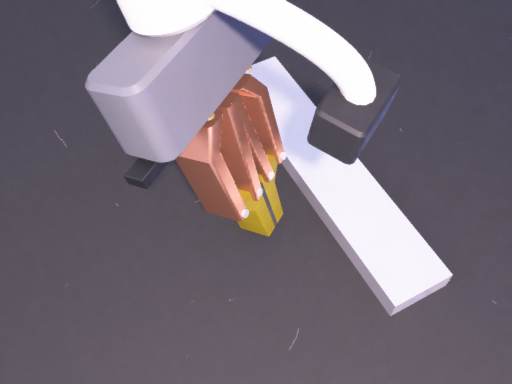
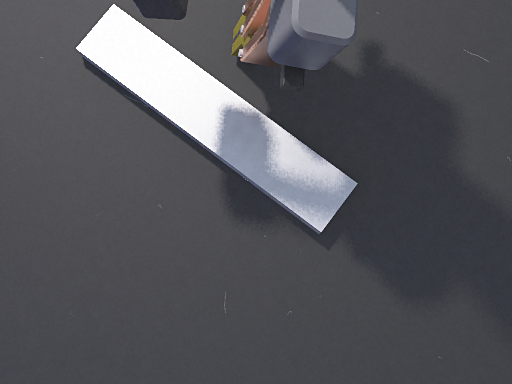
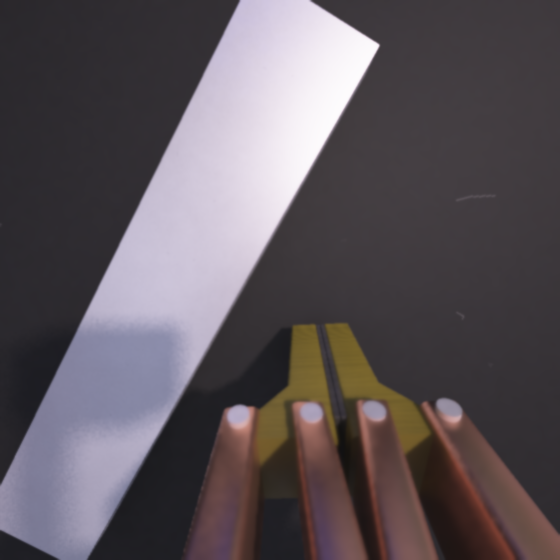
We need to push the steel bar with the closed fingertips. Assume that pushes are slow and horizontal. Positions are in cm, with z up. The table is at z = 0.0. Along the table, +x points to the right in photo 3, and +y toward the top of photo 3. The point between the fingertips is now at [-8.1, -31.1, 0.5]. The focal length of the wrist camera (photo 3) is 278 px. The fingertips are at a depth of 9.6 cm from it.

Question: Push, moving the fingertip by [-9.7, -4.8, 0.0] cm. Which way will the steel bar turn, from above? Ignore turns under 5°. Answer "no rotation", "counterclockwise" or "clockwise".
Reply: clockwise

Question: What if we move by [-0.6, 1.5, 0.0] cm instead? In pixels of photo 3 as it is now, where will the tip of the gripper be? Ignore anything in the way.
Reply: [303, 307]

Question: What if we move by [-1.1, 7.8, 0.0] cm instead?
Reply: [287, 106]
